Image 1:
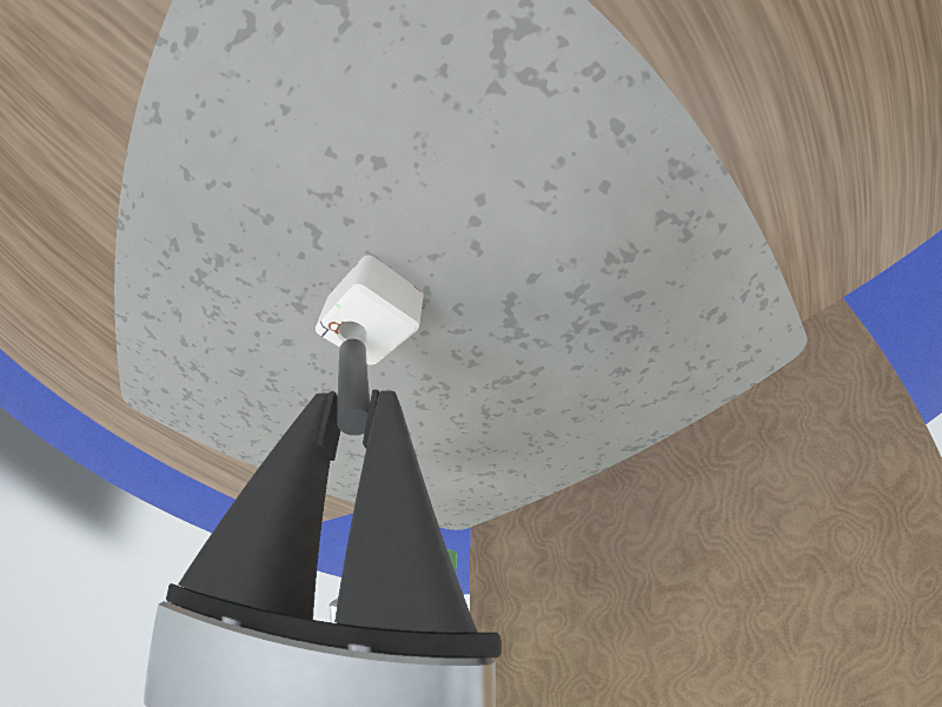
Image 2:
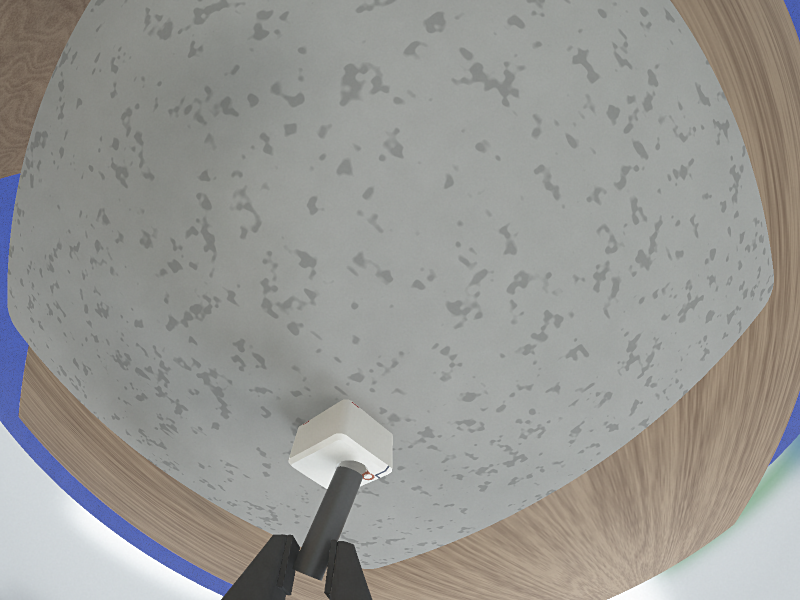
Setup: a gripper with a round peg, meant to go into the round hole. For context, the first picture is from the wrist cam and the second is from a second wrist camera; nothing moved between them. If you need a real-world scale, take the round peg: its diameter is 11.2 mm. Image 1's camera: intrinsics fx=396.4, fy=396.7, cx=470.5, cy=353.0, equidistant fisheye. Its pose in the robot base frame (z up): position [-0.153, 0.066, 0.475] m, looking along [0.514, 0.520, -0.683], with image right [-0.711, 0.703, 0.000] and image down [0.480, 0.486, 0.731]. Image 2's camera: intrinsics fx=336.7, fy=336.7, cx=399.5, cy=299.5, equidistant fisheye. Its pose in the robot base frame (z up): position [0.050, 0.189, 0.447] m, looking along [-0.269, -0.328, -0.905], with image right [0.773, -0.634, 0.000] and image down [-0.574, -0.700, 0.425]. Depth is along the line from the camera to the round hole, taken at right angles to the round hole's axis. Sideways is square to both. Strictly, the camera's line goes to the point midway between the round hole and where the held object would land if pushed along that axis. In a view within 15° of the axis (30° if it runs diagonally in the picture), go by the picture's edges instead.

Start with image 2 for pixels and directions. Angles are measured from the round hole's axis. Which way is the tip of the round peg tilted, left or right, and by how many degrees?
Right, 14 degrees

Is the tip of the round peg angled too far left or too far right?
Too far right

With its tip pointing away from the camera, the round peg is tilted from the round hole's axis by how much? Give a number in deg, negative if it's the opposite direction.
-16

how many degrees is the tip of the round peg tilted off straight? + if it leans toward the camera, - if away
+16°

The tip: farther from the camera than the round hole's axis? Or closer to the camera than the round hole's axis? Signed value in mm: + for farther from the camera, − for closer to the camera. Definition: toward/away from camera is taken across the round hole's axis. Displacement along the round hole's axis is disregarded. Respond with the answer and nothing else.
-4.9

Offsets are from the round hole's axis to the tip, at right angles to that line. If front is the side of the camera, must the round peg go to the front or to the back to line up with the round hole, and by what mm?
To the back, 4.9 mm.
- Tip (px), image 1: [352, 350]
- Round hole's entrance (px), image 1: [351, 333]
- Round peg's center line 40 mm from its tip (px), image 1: [354, 412]
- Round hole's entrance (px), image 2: [351, 470]
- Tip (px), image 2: [349, 473]
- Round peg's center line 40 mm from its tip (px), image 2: [311, 563]
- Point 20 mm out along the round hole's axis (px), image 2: [346, 510]
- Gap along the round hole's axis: 5.0 mm
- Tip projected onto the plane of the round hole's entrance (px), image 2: [351, 463]
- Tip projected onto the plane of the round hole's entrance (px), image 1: [355, 341]

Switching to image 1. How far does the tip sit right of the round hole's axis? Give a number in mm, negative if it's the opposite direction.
2.3

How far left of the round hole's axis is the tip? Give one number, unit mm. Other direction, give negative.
-2.3
